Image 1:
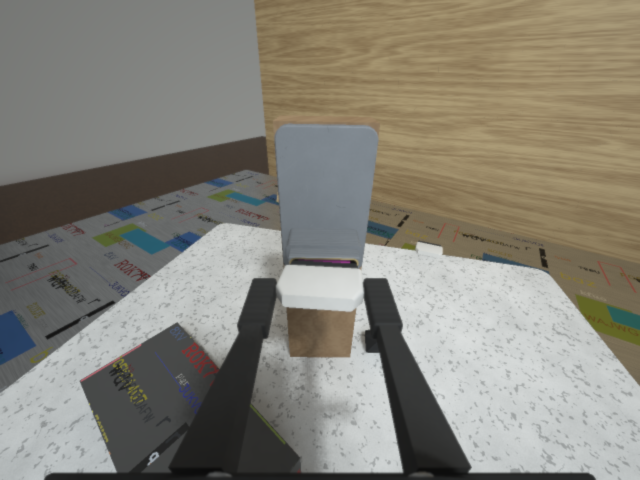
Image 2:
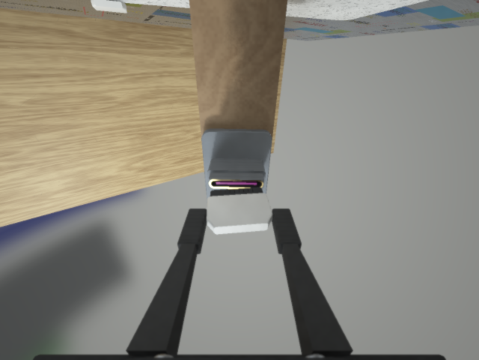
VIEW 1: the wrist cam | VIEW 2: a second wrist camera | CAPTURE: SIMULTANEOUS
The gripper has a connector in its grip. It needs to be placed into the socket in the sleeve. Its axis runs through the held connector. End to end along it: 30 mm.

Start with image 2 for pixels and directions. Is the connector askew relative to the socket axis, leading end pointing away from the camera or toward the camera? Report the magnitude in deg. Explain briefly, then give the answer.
Leading end at (236, 190)
30 mm back along its center line: (241, 228)
If it were straight, that would be at (235, 223)
The difference has a component of 5.3 px away from the camera
At about 1.38 px/mm, that's 5.3 / 1.38 = 3.8 mm
Its rear end leans asin(3.8 / 30) = 7° that way, so its leading end points toward the camera
Final answer: Toward, 7°
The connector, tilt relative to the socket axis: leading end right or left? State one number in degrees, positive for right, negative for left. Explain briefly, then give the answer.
Leading end at (236, 190)
30 mm back along its center line: (241, 228)
If it were straight, that would be at (235, 223)
The difference has a component of 5.9 px right
At about 1.9 px/mm, that's 5.9 / 1.9 = 3.1 mm
Its rear end leans asin(3.1 / 30) = 6° that way, so its leading end points left
Final answer: -6
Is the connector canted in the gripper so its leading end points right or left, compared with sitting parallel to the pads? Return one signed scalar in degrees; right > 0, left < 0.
-6
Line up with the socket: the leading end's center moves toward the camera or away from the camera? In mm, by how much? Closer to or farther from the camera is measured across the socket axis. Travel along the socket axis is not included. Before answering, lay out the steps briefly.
Image 2: leading end at (236, 190), socket at (236, 184)
Image 1: leading end at (324, 265), socket at (324, 263)
Let g be the gap along the axis, d the offset away from image 2's camera, and s the offset to the right in image 2
s ≈ 0.2 mm
In image 2 it looks 4.4 mm out along the axis: 0.54 g + 0.84 d = 4.4
In image 1 it looks 1.1 mm out along the axis: 0.6 g - 0.8 d - 0.04 s = 1.1
Solving: g = 4.8 mm, d = 2.2 mm
Final answer: Toward, 2.2 mm
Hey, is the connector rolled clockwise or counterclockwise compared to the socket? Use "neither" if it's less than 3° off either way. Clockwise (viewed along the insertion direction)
neither
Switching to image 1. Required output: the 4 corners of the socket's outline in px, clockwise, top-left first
(291, 259), (356, 259), (355, 267), (292, 266)
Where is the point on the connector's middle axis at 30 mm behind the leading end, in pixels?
(317, 302)
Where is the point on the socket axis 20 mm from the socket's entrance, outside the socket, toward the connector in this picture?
(324, 289)
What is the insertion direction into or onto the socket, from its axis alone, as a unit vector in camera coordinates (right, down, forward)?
[0.00, -0.52, 0.85]
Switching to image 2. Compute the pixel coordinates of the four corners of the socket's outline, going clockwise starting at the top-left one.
(211, 180), (261, 181), (261, 187), (211, 187)
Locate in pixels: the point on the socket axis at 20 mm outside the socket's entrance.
(235, 202)
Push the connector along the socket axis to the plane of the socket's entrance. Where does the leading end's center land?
(236, 186)
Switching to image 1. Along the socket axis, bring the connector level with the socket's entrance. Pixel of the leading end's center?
(323, 260)
